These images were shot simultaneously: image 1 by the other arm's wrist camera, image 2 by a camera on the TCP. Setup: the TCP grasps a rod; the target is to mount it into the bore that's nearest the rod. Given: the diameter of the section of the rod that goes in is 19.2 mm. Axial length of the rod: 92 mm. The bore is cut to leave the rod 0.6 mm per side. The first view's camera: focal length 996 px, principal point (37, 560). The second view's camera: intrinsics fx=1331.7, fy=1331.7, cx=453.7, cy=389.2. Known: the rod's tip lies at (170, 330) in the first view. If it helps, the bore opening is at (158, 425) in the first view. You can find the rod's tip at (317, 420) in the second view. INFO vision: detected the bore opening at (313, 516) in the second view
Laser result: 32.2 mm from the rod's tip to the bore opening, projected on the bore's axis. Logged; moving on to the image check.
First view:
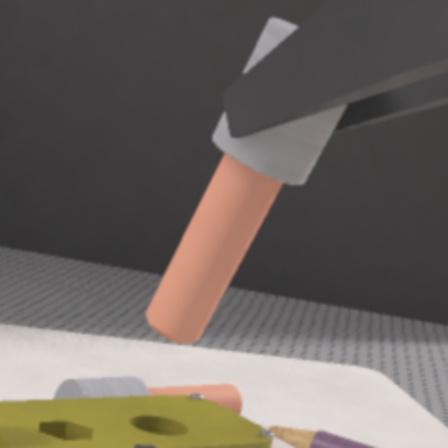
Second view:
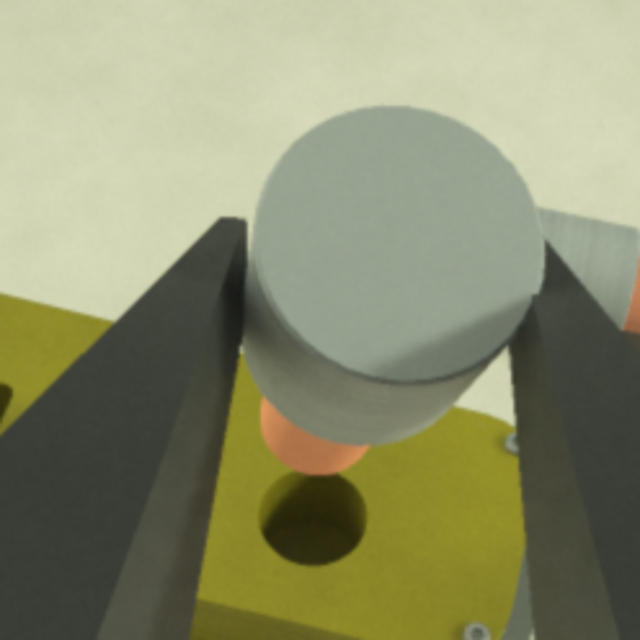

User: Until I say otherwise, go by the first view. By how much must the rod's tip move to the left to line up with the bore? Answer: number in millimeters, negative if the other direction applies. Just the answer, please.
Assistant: -2.0
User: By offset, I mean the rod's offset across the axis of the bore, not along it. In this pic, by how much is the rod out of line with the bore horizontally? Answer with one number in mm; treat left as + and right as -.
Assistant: +2.0 mm
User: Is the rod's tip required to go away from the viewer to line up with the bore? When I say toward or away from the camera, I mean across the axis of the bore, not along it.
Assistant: No
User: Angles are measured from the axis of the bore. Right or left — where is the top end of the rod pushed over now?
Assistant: It is pushed over to the right.
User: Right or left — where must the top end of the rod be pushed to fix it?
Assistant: It must be pushed to the left.
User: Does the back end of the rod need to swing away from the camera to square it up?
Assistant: Yes
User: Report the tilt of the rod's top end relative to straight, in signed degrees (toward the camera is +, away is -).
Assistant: +9°
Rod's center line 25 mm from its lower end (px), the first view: (205, 261)
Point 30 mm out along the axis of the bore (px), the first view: (174, 338)
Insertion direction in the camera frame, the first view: [-0.12, 0.89, 0.44]
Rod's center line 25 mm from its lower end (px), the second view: (333, 386)
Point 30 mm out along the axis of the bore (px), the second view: (320, 437)
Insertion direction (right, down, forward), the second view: [-0.13, 0.52, 0.84]
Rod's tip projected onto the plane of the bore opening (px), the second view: (310, 506)
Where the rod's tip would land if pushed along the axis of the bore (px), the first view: (153, 423)
